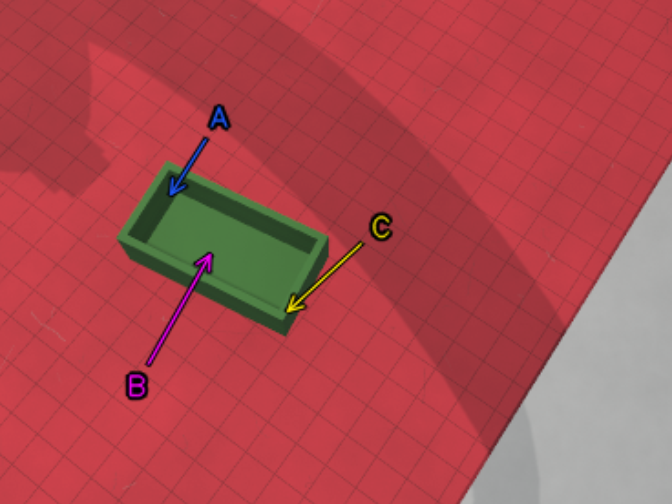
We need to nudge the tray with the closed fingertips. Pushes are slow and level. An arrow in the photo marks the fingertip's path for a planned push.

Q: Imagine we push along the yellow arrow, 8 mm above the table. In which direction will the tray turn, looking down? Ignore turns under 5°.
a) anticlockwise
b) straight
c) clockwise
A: c
